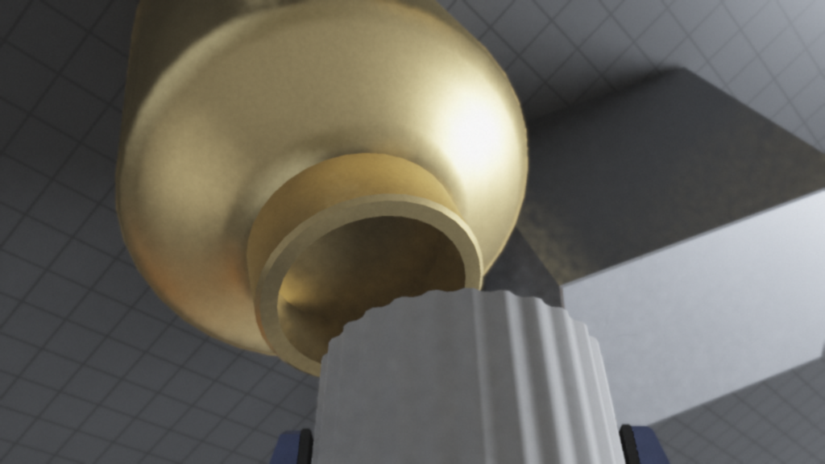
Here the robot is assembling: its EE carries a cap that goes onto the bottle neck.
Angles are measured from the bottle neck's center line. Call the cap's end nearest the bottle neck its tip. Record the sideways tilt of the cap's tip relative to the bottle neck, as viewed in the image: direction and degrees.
Right, 18°

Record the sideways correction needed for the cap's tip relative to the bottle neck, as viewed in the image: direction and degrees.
Left, 18°

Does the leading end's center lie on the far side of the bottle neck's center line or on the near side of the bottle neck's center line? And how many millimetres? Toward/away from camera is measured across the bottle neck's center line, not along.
11.2 mm to the far side

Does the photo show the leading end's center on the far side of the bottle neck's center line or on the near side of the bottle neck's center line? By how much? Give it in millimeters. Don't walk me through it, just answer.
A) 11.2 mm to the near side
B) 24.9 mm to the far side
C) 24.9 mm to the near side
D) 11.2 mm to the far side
D

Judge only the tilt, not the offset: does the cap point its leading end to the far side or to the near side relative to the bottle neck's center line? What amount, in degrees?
7 degrees to the near side

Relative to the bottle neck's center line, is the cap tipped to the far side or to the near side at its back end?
Far side
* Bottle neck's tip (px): [374, 297]
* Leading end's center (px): [460, 375]
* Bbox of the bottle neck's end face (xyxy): [260, 201, 479, 380]
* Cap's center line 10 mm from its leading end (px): [463, 429]
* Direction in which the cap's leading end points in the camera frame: [0.00, -0.73, 0.69]
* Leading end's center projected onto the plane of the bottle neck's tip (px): [435, 320]
